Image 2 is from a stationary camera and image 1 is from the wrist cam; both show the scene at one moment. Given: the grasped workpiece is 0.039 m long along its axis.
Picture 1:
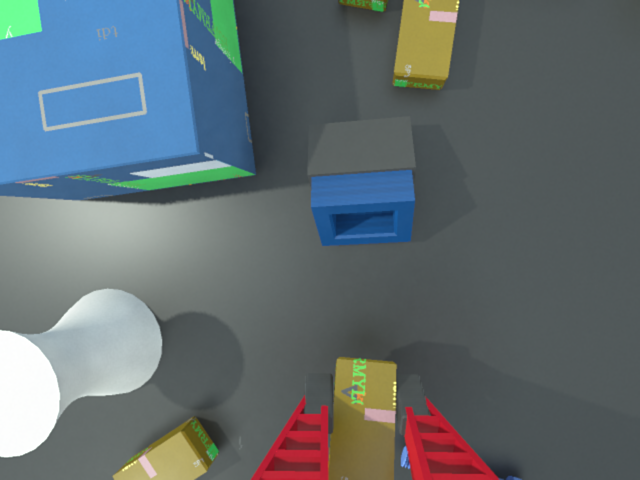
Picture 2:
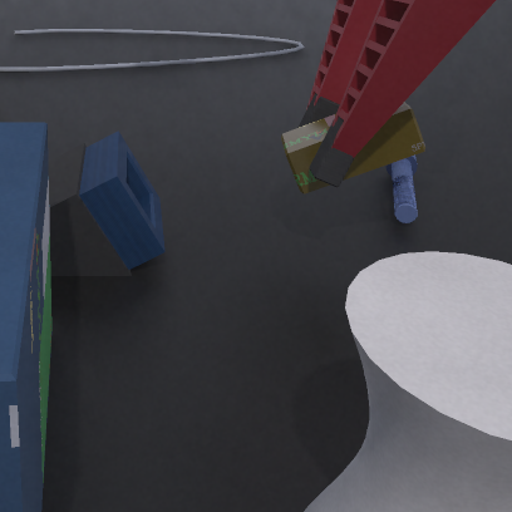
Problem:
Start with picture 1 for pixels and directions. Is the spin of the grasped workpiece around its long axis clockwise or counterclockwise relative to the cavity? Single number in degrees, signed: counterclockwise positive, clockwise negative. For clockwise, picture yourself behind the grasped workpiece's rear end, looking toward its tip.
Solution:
-8
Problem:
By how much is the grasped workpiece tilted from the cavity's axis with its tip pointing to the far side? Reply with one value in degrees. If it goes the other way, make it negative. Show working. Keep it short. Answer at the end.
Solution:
If it were straight, the grasped workpiece would be seen about 78° from end-on
It's seen about 83° from end-on
Its rear end leans 83 - 78 = 5° to the far side, so its tip points to the near side
Answer: -5
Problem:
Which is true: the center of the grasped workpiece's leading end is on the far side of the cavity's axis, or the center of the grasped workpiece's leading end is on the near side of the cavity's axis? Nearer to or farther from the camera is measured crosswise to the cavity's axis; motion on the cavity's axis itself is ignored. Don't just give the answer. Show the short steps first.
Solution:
Picture 1: tip at [364, 361], cavity at [364, 225]
Picture 2: tip at [290, 163], cavity at [140, 188]
Let g be the gap along the axis, d the offset away from picture 1's camera, and s the offset to the right in picture 1
s ≈ -1.6 mm
In picture 1 it looks 47.7 mm out along the axis: 0.87 g + 0.49 d = 47.7
In picture 2 it looks 14.6 mm across the axis (down is positive): 0.92 d - 0.38 s = 14.6
Solving: g = 46.3 mm, d = 15.2 mm
Answer: far side
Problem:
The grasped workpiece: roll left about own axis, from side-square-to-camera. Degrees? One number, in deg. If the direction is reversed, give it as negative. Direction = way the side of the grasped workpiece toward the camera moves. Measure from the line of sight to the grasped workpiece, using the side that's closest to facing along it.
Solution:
-5
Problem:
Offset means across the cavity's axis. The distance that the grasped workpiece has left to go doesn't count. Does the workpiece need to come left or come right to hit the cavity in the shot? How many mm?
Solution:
Right, 1.6 mm
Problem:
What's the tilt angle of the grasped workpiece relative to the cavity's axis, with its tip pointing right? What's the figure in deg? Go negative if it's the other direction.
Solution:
5
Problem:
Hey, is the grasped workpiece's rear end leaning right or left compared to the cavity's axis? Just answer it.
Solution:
left
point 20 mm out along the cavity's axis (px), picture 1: [366, 275]
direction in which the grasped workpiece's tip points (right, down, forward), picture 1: [0.09, -0.92, 0.38]
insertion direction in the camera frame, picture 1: [0.01, -0.88, 0.47]
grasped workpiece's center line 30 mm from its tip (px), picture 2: [381, 130]
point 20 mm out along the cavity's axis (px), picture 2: [195, 160]
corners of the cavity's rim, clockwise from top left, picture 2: [127, 153], [151, 192], [154, 225], [127, 183]
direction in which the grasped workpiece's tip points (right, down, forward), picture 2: [-0.92, 0.36, 0.17]
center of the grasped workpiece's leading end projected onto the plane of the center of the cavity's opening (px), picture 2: [163, 226]
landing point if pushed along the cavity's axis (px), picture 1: [360, 244]
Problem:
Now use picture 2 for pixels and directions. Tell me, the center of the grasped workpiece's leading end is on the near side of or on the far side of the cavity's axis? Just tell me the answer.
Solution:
far side
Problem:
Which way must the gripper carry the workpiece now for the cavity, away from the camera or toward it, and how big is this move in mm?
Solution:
Toward the camera, 4.9 mm.
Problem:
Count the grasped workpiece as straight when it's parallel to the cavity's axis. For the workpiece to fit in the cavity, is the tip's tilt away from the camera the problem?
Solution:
Yes
